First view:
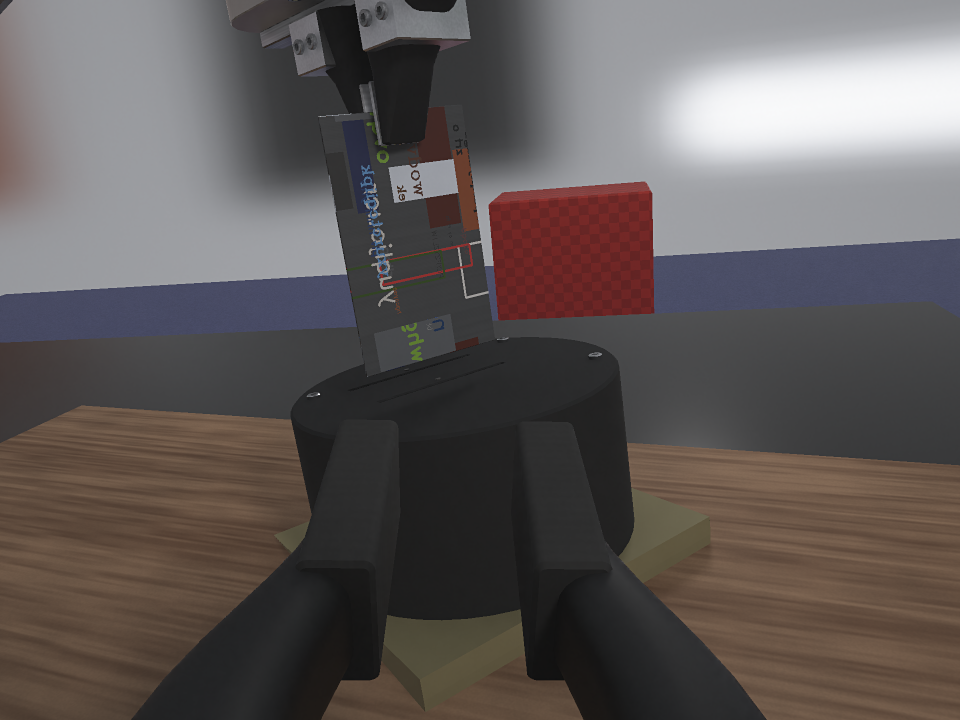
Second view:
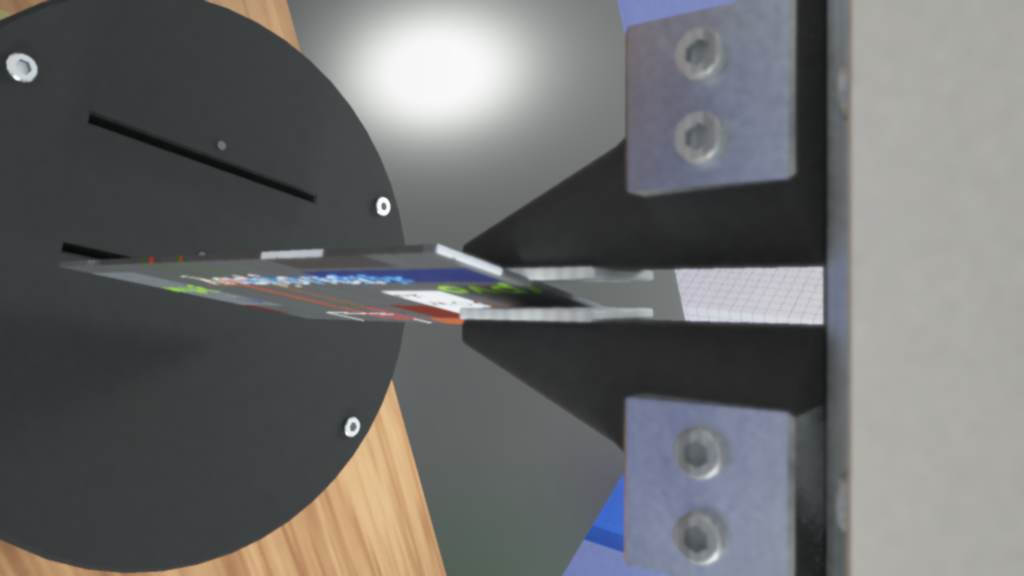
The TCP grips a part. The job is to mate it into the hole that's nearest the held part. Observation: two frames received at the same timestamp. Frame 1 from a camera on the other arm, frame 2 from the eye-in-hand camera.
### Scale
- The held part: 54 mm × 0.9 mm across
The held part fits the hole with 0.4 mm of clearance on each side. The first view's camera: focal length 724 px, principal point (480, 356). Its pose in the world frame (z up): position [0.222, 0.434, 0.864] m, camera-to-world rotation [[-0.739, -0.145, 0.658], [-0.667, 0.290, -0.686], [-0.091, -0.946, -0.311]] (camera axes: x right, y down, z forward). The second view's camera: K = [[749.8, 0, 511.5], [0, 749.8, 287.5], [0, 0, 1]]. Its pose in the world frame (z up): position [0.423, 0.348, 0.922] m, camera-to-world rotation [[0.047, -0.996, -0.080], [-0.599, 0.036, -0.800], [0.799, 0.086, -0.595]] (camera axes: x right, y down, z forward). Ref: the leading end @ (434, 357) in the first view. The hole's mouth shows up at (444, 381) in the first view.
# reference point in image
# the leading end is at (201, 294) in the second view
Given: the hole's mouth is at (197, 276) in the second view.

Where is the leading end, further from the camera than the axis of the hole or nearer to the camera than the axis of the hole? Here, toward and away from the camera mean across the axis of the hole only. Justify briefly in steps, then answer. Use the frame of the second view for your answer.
The second view: leading end at (201, 294), hole at (197, 276)
The first view: leading end at (434, 357), hole at (444, 381)
Let g be the gap along the axis, d the offset away from the second view's camera, and s the offset downward in the second view
s ≈ 3.8 mm
In the second view it looks 0.6 mm out along the axis: 0.52 g + 0.85 d - 0.02 s = 0.6
In the first view it looks 9.1 mm out along the axis: 0.96 g + 0.17 d - 0.2 s = 9.1
Solving: g = 11.4 mm, d = -6.2 mm
=> nearer
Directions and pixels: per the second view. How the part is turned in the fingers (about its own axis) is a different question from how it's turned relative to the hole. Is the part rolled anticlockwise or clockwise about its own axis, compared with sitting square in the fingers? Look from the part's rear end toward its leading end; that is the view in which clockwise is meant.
clockwise
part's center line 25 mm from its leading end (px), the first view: (422, 289)
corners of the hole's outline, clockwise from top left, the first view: (379, 400), (500, 362), (502, 363), (381, 401)
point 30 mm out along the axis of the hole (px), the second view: (286, 274)
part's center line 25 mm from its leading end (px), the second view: (280, 294)
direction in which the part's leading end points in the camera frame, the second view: [-0.81, 0.00, 0.58]
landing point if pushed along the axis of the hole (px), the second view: (170, 293)
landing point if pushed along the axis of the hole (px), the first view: (438, 387)
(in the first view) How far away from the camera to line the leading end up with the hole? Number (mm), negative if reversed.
6.9
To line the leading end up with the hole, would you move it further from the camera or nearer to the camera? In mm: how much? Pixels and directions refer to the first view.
6.9 mm further
